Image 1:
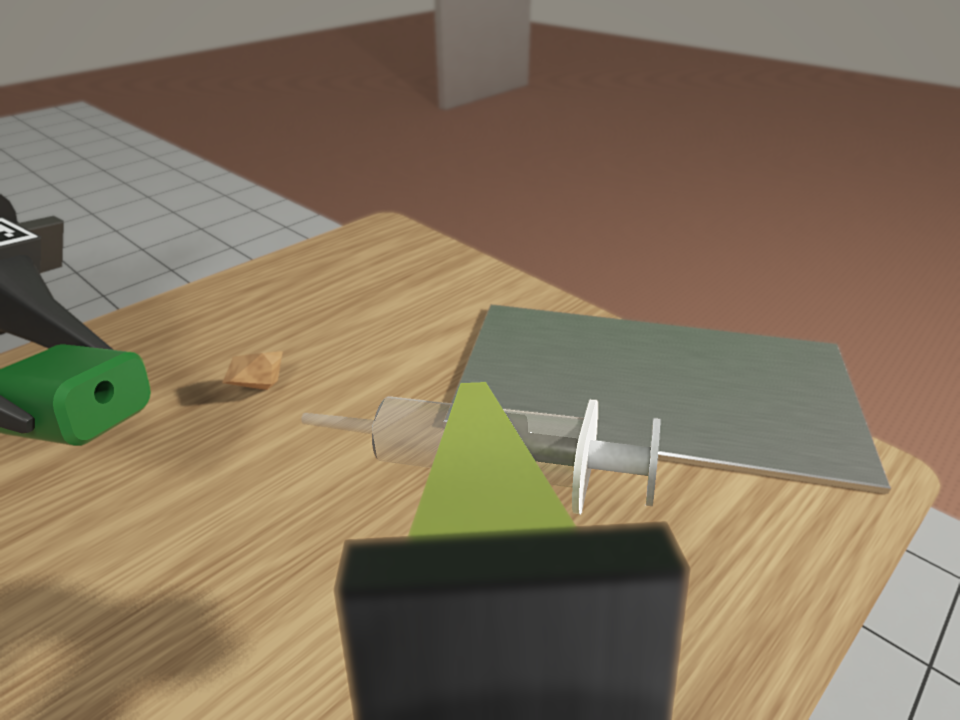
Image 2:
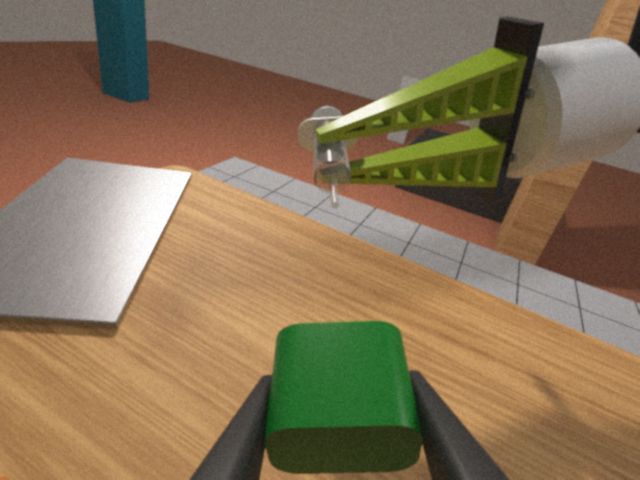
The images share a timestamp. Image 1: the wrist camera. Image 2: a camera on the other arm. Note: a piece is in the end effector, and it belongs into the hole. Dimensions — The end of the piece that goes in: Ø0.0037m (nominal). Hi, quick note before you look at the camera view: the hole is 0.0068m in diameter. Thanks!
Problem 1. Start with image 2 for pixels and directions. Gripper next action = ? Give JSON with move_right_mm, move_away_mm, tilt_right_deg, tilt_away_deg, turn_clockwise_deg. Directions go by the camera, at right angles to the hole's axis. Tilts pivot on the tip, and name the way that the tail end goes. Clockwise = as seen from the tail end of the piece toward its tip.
{"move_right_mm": 0.8, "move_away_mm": -0.5, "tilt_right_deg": 1, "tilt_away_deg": 0, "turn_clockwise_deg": 0}
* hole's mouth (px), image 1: [104, 392]
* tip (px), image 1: [304, 418]
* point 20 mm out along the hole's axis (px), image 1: [161, 399]
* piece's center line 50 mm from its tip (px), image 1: [490, 441]
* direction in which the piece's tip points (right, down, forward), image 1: [-0.96, -0.09, 0.26]
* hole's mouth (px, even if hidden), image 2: [344, 335]
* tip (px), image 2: [334, 205]
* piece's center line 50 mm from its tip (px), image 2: [329, 151]
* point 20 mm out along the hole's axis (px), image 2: [341, 282]
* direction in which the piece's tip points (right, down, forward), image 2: [0.02, 0.59, -0.80]
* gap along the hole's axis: 64.7 mm
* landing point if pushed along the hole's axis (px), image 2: [341, 337]
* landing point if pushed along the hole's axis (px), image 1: [107, 392]
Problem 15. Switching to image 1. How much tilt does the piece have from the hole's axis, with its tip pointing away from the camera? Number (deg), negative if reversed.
-1.4
